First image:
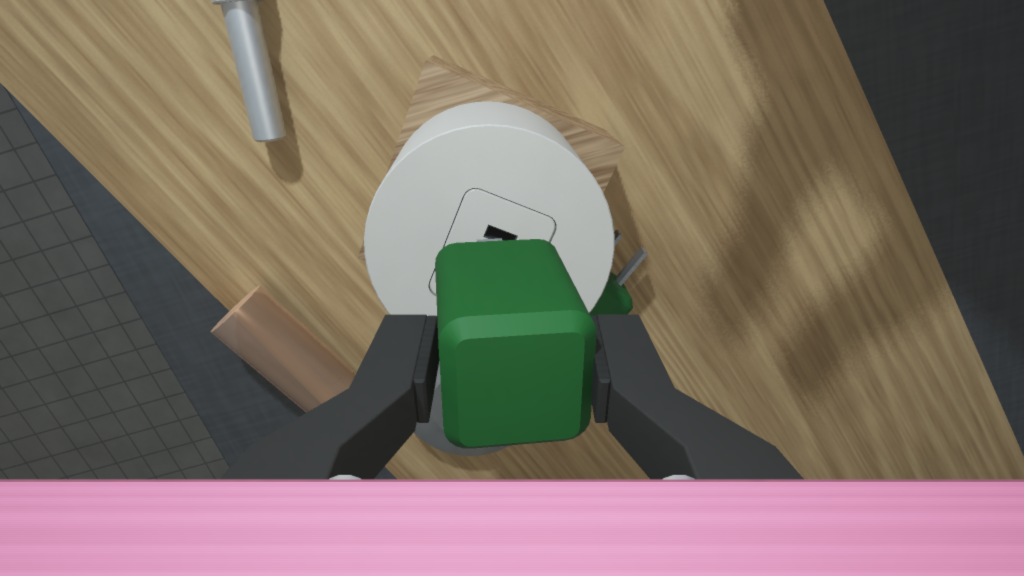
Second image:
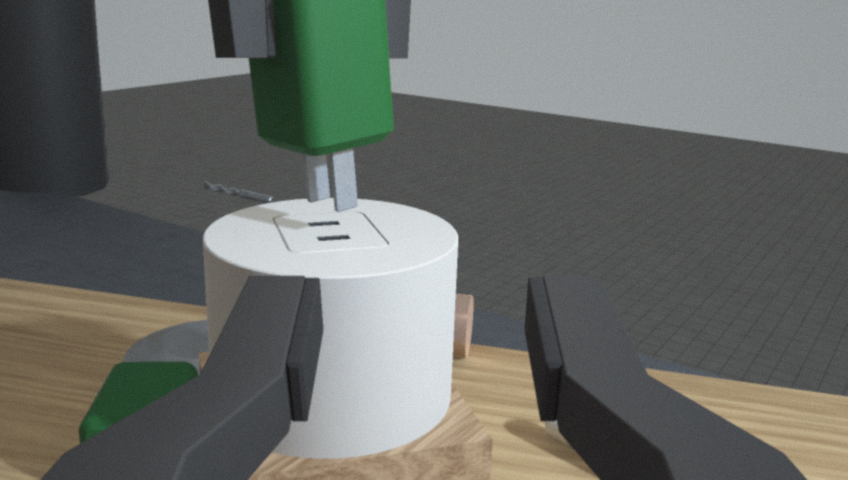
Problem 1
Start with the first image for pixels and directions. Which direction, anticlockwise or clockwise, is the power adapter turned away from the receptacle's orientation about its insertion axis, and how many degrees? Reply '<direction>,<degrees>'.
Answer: anticlockwise,23

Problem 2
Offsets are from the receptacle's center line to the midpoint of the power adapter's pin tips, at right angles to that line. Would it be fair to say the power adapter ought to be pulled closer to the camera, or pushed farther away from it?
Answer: pushed

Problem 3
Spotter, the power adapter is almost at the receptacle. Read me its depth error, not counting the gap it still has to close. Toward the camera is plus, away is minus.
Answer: +1 mm

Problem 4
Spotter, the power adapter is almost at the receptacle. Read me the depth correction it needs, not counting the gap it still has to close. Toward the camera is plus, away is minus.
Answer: -1 mm

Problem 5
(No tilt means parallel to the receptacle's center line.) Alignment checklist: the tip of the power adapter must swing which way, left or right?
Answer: right

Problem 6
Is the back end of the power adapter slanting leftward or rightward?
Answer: It slants rightward.

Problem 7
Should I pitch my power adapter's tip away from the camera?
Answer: Yes.

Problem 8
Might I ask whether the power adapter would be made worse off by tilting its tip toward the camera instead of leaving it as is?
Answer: Yes

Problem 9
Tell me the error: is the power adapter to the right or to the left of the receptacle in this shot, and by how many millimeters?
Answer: To the left, 1 millimeter

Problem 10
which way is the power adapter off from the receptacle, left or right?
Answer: left

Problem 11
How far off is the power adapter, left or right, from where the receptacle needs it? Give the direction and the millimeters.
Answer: 1 mm left
